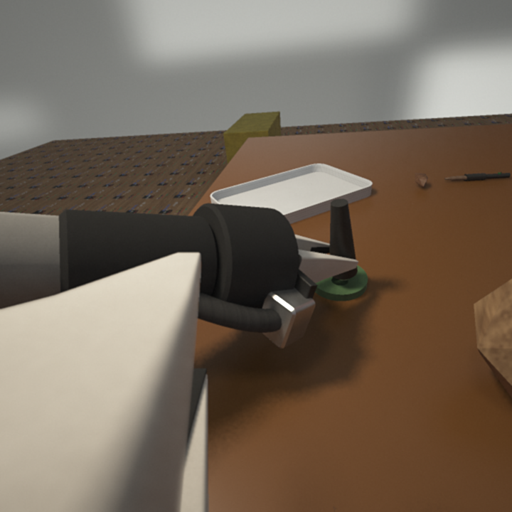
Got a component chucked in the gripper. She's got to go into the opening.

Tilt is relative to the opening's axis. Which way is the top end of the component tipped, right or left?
It's tipped left.
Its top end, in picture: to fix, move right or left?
right
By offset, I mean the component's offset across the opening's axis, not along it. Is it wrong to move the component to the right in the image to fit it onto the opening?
Yes
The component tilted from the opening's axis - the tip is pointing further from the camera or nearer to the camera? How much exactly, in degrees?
4.2° further
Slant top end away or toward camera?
away
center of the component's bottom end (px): x=343, y=275
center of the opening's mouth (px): x=339, y=280
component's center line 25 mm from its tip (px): x=342, y=253
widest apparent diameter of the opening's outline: 17 px
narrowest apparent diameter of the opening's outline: 10 px
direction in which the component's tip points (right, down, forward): [0.21, 0.79, 0.58]
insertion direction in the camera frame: [0.09, 0.83, 0.56]
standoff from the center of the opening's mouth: 7.0 mm
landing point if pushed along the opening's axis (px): x=342, y=281
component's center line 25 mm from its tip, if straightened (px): x=345, y=252
